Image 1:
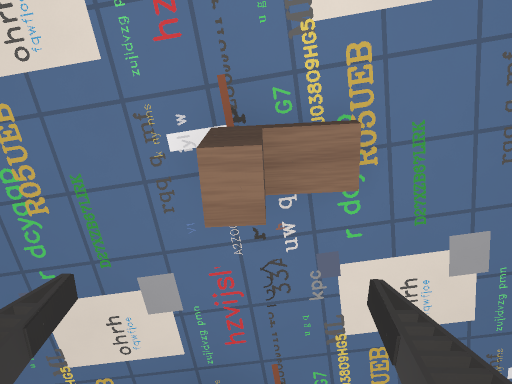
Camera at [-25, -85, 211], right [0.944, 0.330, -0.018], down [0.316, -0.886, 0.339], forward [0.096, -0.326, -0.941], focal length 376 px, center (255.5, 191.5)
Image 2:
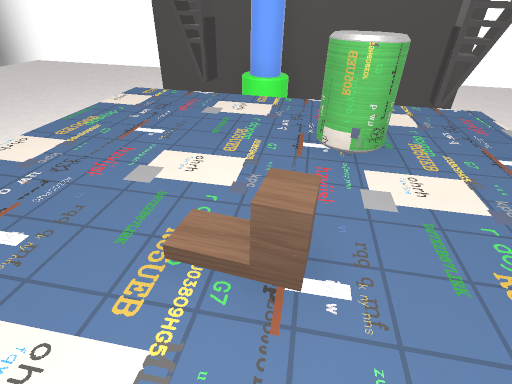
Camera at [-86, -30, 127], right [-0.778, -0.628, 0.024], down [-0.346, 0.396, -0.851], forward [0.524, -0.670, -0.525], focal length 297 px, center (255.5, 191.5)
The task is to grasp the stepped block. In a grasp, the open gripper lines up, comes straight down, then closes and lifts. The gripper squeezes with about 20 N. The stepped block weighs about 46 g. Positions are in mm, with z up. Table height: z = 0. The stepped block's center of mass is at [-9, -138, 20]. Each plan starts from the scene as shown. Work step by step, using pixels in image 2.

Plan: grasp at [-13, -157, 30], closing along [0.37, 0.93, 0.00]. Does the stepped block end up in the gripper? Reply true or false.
Open fingertips: [204, 232] and [357, 184]
Their height above the table: 30 mm
Way in: clear.
The fingers overlap it by 21 mm from their tips.
They meet a corner or a slope.
That's too steep for friction to hold.
Answer: false

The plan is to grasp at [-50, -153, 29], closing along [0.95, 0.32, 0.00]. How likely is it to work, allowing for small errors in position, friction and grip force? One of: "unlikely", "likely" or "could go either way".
Open fingertips: [249, 212] and [464, 262]
Their height above the table: 29 mm
Way in: clear.
The fingers overlap it by 22 mm from their tips.
Width at the pads: 28 mm
Once gripped, the pads press on it head-on.
Weight: about 46 g
Center of mass: [264, 231], 12 mm horizontally from the middle of where it's gripped
The pads can hold that.
Answer: likely

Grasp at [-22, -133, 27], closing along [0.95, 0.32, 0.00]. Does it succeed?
Open fingertips: [189, 212] and [387, 261]
Their height above the table: 27 mm
Way in: clear.
The fingers overlap it by 24 mm from their tips.
Width at the pads: 29 mm
Once gripped, the pads press on it head-on.
Weight: about 46 g
Center of mass: [264, 231], 15 mm horizontally from the middle of where it's gripped
The pads can hold that.
Answer: Yes.

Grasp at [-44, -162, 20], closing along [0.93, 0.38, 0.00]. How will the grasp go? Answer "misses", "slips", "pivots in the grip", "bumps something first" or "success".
Open fingertips: [249, 217] and [445, 256]
Their height above the table: 20 mm
Way in: clear.
The fingers overlap it by 31 mm from their tips.
Width at the pads: 29 mm
Once gripped, the pads press on it about 10° from head-on.
Weight: about 46 g
Center of mass: [264, 231], 15 mm horizontally from the middle of where it's gripped
The pads can hold that.
Answer: success

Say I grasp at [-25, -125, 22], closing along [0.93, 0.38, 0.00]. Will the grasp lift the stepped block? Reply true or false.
Open fingertips: [180, 230] and [386, 277]
Their height above the table: 22 mm
Way in: clear.
The fingers overlap it by 28 mm from their tips.
Width at the pads: 28 mm
Once gripped, the pads press on it head-on.
Weight: about 46 g
Center of mass: [264, 231], 21 mm horizontally from the middle of where it's gripped
The pads can hold that.
Answer: true
